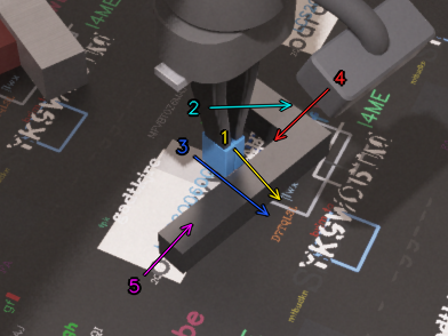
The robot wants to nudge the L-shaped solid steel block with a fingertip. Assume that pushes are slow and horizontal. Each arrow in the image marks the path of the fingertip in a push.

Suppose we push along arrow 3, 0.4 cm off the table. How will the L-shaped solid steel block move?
It slides, and turns counterclockwise by about 20° (seen from above).
